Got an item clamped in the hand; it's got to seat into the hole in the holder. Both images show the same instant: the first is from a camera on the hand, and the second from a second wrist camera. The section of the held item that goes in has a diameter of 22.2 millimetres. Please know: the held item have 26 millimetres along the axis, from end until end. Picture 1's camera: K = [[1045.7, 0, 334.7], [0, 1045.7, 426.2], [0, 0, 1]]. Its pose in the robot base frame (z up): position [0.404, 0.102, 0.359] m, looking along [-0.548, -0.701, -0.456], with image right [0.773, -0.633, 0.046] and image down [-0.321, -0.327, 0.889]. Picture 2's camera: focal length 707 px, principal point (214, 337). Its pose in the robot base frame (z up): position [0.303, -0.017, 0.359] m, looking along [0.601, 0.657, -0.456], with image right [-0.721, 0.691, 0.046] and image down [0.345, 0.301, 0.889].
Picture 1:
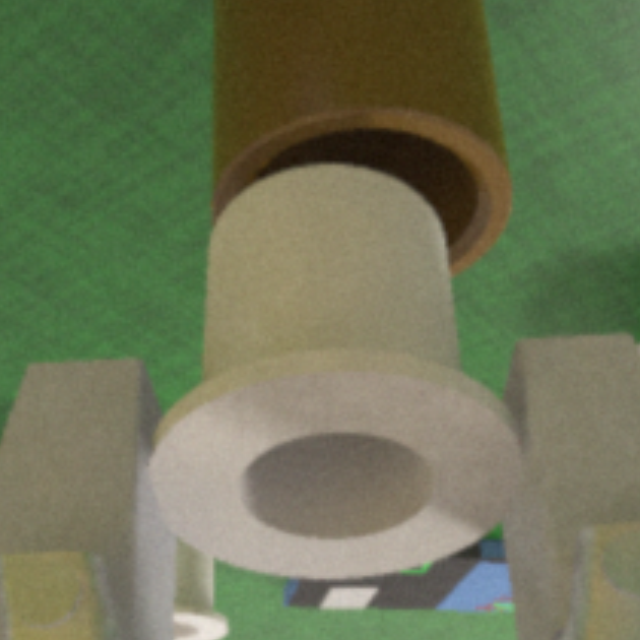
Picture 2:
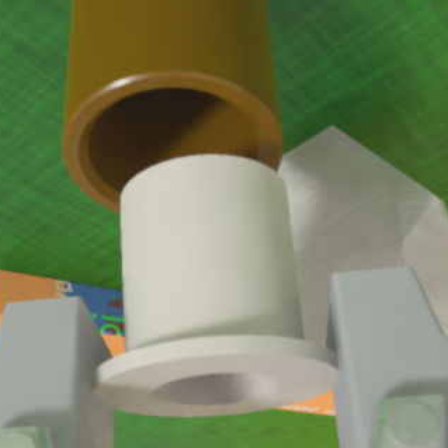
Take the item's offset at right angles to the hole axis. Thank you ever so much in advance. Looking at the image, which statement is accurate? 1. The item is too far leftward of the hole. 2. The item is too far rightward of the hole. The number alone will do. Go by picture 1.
1

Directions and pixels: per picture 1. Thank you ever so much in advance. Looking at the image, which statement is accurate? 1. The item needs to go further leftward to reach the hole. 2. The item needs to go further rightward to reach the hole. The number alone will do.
2

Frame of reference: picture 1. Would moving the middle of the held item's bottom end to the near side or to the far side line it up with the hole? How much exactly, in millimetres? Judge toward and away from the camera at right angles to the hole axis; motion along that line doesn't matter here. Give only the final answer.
2.1 mm to the far side

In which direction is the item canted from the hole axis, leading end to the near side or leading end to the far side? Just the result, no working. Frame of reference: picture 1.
Far side

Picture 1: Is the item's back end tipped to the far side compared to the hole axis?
No

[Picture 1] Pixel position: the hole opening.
(362, 219)

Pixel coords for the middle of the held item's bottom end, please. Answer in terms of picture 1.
(327, 257)

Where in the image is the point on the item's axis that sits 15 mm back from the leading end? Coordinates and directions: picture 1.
(332, 382)

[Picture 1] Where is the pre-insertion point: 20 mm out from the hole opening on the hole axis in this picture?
(374, 397)

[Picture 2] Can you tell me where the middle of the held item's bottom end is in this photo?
(204, 201)

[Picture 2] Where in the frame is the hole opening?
(174, 159)

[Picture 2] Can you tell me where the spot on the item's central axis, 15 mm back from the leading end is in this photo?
(211, 306)

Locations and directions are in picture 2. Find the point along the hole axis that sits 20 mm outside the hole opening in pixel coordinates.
(177, 286)

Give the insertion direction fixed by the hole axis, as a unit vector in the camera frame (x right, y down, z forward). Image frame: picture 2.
[-0.05, -0.89, 0.46]

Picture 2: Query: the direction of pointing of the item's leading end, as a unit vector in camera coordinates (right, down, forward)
[-0.07, -0.95, 0.31]

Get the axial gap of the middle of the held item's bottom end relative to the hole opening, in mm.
5.9

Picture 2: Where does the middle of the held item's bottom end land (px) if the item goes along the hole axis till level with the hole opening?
(202, 166)

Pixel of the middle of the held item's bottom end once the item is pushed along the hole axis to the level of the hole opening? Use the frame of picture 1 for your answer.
(324, 208)
